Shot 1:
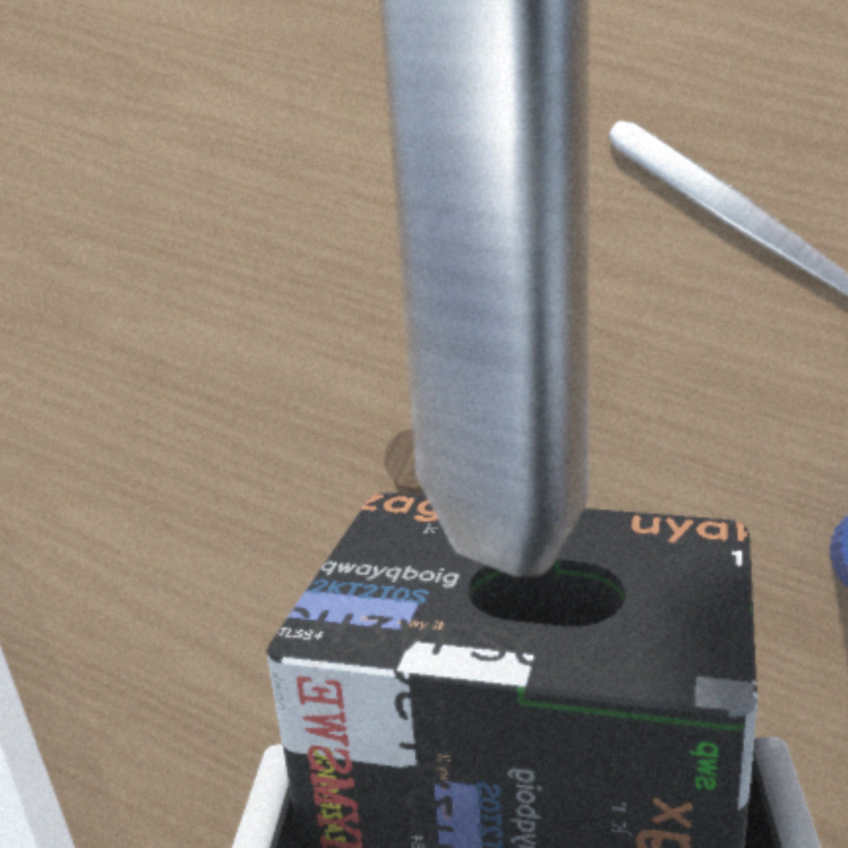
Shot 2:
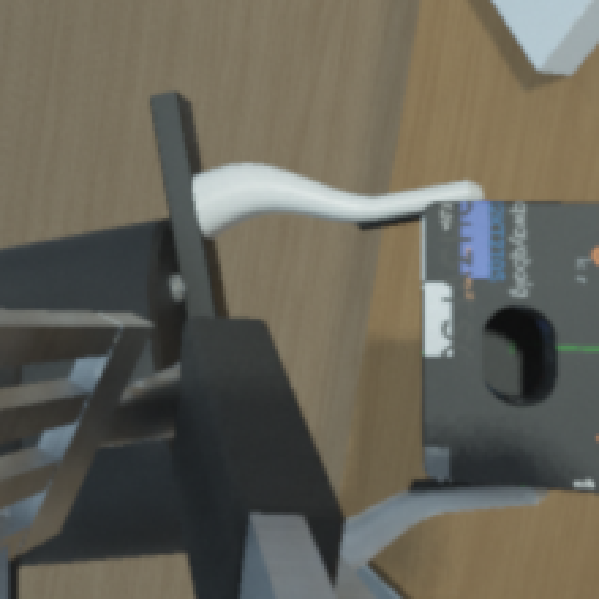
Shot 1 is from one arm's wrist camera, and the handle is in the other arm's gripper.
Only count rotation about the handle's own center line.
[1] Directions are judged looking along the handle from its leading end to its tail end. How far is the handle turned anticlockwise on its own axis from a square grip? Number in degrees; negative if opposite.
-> 24.3

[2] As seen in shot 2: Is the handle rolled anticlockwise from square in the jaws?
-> No

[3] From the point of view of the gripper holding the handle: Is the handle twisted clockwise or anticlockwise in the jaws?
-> Clockwise
